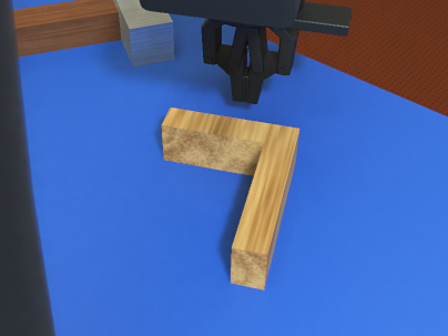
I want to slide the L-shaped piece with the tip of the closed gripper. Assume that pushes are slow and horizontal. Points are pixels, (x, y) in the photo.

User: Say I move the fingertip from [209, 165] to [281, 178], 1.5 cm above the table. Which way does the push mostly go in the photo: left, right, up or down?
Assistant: right

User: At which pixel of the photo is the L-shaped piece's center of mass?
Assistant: [246, 176]

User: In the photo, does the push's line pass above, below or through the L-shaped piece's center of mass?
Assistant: Through it

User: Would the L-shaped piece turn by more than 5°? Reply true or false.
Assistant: false
